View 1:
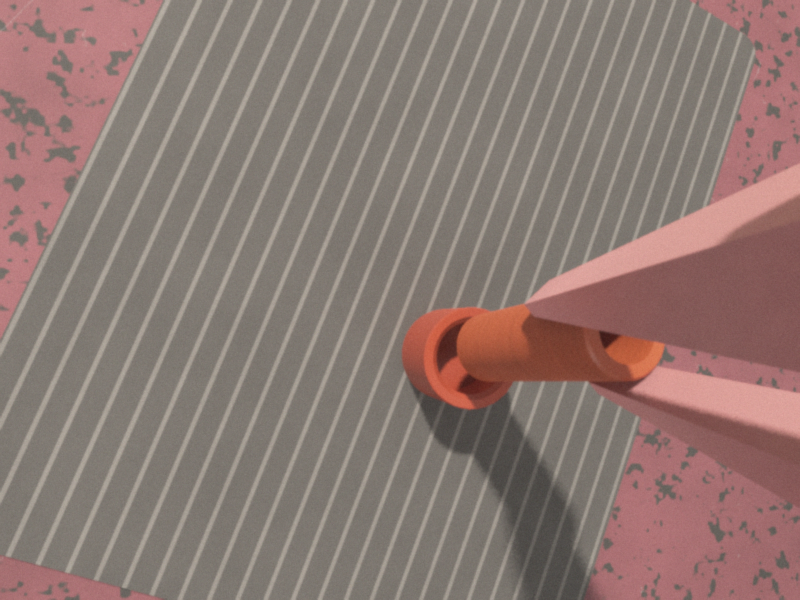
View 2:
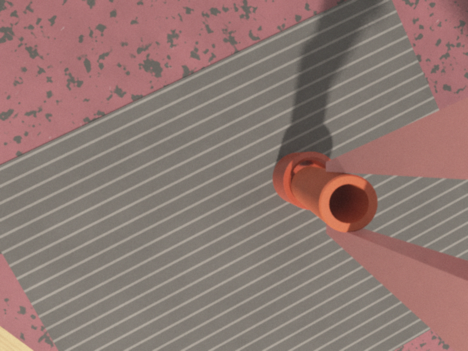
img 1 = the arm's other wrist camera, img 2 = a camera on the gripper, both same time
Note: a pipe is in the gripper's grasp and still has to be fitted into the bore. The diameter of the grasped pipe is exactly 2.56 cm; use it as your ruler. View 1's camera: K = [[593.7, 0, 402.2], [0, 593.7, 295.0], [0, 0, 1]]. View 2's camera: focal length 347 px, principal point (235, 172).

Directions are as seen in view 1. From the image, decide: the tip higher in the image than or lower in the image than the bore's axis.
Higher
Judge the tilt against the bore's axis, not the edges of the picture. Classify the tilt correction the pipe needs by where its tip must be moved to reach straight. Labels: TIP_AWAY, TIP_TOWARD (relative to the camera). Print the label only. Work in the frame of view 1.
TIP_AWAY
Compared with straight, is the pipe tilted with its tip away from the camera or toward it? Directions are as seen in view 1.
It's tilted with its tip toward the camera.
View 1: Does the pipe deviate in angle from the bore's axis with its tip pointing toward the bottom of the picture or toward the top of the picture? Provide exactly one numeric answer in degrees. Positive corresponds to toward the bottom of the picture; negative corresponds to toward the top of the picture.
6
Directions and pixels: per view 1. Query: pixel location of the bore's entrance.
(472, 358)
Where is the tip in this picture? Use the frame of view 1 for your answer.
(487, 347)
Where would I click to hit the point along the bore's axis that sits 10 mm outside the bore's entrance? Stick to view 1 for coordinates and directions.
(482, 359)
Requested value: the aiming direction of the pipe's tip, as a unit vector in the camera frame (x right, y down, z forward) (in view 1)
[-0.32, 0.14, 0.94]
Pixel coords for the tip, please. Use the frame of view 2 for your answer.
(310, 185)
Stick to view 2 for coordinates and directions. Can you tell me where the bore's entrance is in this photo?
(311, 180)
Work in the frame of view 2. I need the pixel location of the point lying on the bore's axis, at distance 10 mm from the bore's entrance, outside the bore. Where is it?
(317, 181)
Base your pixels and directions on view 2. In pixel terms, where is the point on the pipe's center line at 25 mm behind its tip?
(319, 189)
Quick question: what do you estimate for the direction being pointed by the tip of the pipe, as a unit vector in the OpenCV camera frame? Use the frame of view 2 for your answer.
[0.00, -0.06, 1.00]
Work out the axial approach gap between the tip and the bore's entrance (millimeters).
11 mm
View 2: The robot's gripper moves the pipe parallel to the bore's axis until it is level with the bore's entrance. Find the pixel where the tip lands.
(305, 184)
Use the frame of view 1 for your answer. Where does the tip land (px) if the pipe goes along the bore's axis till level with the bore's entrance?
(477, 346)
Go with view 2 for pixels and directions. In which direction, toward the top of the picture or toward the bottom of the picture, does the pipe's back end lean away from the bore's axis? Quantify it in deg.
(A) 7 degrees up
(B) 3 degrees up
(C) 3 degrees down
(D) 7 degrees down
C
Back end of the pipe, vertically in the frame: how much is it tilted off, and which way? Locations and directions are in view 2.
3°, down
